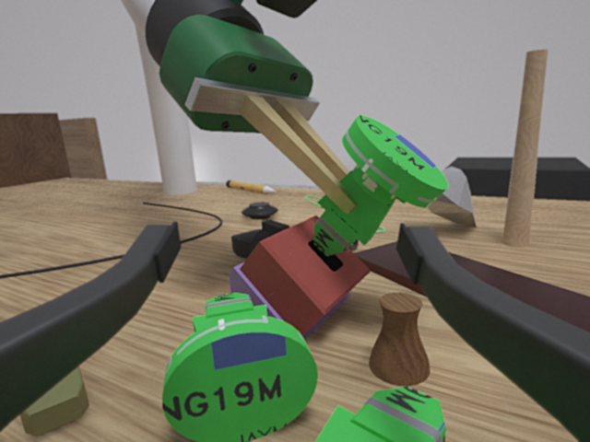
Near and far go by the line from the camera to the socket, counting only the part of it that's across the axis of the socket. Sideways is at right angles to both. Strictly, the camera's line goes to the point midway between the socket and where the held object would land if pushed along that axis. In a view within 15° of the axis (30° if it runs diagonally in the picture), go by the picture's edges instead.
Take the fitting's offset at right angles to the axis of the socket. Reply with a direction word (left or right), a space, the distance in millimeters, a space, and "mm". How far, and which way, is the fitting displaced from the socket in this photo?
left 4 mm
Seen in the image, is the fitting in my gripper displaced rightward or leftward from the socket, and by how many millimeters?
Leftward, 4 mm
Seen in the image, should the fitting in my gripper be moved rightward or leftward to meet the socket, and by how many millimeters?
Rightward, 4 mm
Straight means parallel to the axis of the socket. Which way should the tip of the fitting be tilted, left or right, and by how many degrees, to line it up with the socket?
Left, 2 degrees
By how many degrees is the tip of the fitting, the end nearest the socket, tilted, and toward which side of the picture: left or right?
2° to the right
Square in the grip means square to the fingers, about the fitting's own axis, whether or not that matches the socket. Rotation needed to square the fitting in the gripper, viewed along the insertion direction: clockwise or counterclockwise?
Clockwise
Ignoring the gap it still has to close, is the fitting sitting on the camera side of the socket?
No
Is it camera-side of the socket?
No.
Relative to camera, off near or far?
Far
